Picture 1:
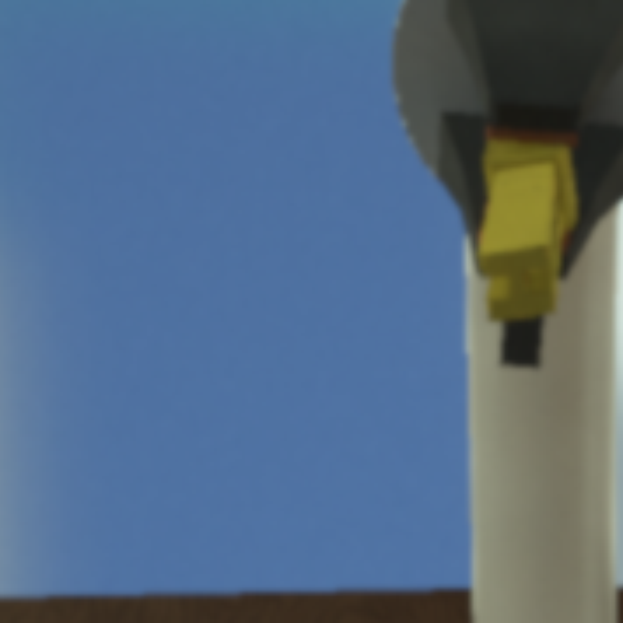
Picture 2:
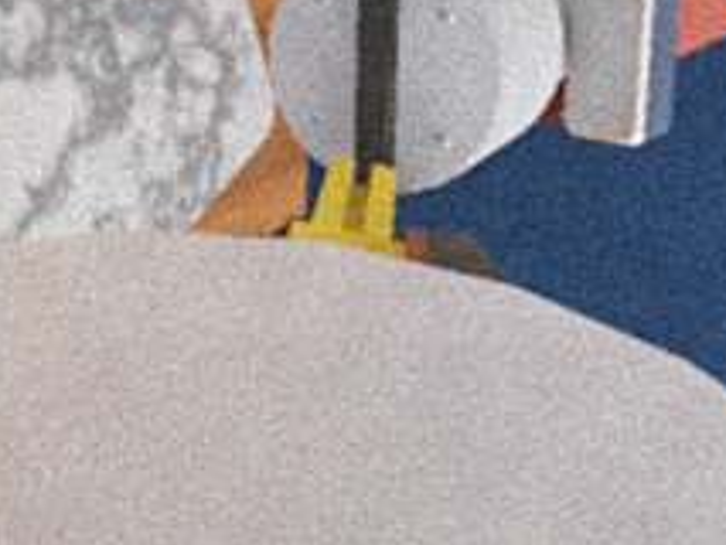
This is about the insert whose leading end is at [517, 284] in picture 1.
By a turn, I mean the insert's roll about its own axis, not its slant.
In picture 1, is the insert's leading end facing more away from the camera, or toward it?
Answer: Toward

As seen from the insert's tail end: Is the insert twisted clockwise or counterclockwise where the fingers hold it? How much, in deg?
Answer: 14° clockwise

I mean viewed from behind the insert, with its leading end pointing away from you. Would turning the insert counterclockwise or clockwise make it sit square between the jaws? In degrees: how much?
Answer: 14° counterclockwise

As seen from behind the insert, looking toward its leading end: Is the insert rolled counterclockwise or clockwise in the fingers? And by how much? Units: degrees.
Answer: 14° clockwise
